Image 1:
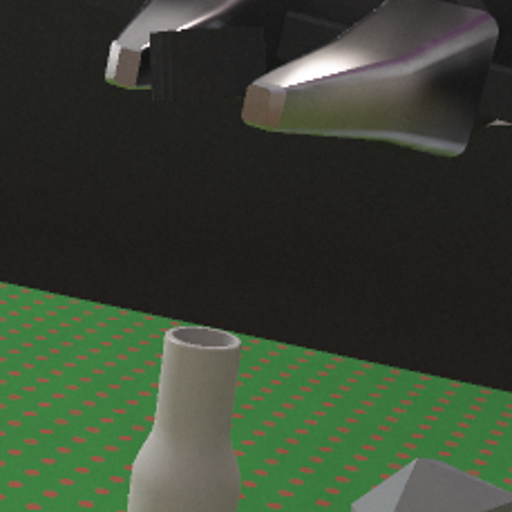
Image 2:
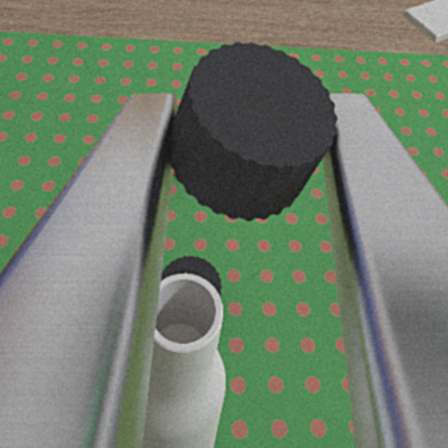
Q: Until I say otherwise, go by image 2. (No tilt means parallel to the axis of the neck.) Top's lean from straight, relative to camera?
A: 2.9° toward the camera.
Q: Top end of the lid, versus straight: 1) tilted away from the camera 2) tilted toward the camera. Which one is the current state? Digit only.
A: 2
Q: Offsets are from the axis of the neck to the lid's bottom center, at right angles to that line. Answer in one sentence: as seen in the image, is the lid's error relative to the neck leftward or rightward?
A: Its error is rightward.
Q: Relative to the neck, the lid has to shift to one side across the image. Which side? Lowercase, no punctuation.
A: left
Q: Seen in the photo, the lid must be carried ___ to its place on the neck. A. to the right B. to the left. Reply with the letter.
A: B
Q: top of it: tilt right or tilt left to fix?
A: left
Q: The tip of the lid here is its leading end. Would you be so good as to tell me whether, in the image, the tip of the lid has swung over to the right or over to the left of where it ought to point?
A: It has swung 11.1° over to the left.
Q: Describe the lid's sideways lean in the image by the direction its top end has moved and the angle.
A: Right, 11.1°
